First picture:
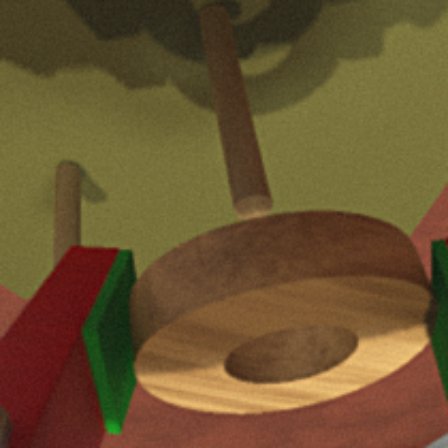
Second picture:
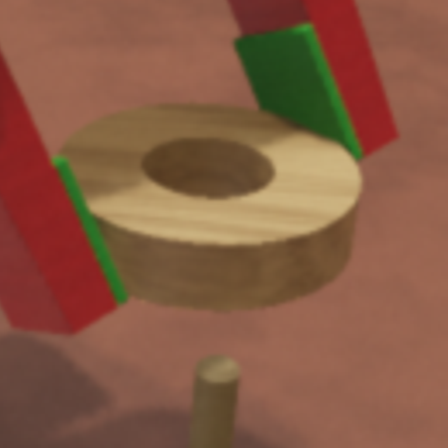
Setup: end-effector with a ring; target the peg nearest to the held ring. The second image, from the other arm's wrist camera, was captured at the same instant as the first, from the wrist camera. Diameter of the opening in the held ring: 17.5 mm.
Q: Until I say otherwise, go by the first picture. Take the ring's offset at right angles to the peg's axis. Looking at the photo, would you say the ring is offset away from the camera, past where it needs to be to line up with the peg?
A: No
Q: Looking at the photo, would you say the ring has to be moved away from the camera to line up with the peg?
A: Yes
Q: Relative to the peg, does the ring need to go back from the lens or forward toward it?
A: Back from the lens, 5 mm.
